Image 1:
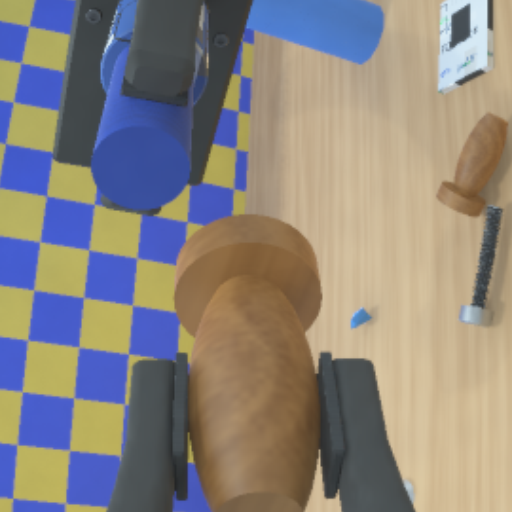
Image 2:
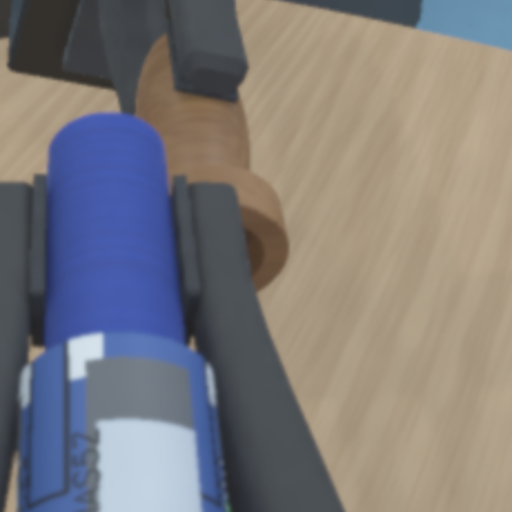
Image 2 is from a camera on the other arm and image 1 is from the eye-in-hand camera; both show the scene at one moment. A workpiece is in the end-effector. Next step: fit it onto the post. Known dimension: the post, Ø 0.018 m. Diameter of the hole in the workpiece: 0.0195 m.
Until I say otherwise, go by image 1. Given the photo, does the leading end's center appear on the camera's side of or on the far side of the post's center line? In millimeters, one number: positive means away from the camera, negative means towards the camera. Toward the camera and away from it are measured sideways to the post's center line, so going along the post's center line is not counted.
23.3
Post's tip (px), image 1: [140, 169]
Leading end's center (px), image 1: [246, 271]
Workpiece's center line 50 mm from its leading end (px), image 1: [257, 475]
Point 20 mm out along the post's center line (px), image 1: [131, 234]
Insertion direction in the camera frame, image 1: [-0.02, -0.74, 0.68]
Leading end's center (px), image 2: [209, 259]
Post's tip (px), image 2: [106, 156]
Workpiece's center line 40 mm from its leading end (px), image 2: [188, 108]
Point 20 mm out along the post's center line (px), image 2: [102, 74]
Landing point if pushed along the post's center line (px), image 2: [209, 260]
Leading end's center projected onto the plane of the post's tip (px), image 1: [246, 270]
